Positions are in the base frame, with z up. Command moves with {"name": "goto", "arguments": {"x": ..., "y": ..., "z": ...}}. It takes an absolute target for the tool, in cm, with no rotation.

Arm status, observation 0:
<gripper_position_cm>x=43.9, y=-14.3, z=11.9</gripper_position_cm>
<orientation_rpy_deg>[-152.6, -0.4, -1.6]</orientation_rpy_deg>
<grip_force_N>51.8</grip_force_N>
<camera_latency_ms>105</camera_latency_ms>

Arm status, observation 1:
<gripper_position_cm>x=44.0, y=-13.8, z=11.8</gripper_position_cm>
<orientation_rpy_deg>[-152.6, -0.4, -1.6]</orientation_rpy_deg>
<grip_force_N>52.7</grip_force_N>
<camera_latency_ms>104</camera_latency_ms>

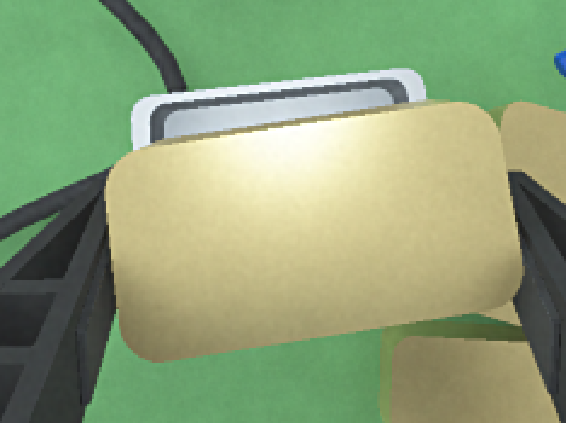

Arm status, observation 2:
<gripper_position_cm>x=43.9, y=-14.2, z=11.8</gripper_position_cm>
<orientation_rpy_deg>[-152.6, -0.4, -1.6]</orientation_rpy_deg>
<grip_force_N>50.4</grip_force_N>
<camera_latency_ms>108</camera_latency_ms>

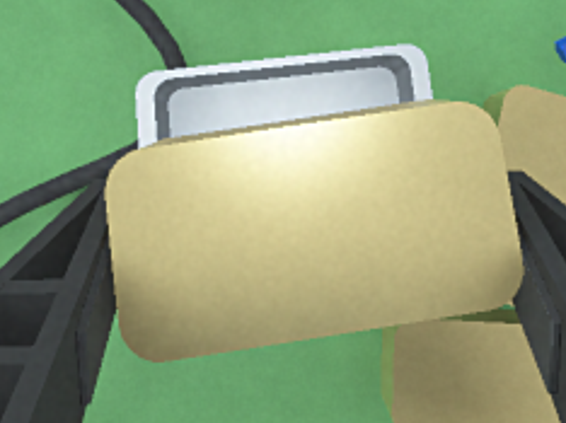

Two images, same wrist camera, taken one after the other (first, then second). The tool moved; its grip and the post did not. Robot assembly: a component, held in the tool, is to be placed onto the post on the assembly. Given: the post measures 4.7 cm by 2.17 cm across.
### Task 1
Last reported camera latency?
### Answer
108 ms

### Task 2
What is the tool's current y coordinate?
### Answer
-14.2 cm

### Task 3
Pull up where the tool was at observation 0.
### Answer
x=43.9, y=-14.3, z=11.9
